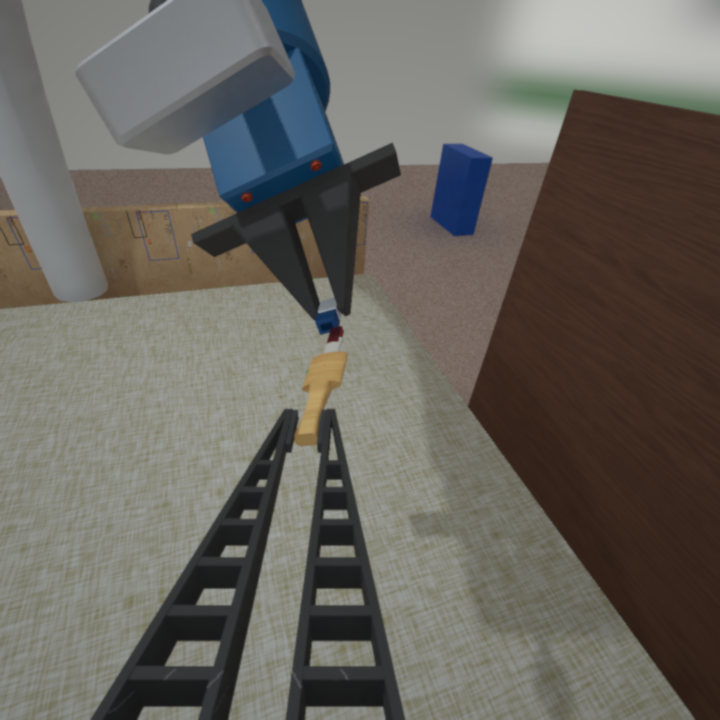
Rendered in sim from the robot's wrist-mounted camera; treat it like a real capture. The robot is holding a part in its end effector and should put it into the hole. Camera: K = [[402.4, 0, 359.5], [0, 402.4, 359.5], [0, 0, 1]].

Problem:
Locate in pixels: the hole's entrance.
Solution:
(326,326)
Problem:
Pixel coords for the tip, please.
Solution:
(337,329)
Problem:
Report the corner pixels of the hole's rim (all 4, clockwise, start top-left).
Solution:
(319,324), (331,321), (333,328), (322,331)
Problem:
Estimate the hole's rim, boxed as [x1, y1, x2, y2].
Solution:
[319, 321, 333, 331]
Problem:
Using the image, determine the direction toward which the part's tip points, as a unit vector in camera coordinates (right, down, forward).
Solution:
[0.11, -0.61, 0.78]
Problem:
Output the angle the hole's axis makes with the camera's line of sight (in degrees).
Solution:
28.0
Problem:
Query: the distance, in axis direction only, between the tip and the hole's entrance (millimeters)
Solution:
1.7
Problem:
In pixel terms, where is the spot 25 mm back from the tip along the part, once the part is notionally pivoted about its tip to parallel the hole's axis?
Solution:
(331,361)
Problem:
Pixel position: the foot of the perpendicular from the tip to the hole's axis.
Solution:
(326,328)
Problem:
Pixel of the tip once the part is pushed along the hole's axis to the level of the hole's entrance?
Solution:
(338,327)
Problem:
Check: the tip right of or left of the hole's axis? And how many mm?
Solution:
4.7 mm right
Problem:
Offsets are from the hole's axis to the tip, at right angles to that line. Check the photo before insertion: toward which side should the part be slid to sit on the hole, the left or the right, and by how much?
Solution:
The left, 4.7 mm
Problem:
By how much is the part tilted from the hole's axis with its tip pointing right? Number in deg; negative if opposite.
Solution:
3.0
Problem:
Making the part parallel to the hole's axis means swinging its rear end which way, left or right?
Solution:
right
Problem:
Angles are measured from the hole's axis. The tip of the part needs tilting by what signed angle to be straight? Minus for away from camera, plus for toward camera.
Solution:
-6.7°
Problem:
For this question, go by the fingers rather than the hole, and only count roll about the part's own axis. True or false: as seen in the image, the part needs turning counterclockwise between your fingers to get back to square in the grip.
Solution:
False
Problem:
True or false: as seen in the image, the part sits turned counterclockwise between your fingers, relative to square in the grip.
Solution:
True
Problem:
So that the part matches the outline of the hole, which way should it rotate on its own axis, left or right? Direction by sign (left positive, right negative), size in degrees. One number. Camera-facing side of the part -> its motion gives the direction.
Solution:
-0.3
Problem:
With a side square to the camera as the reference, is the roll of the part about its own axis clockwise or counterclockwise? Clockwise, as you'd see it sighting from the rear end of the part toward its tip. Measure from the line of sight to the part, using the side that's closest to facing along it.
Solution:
counterclockwise
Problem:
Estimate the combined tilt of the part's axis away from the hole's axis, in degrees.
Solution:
7.4
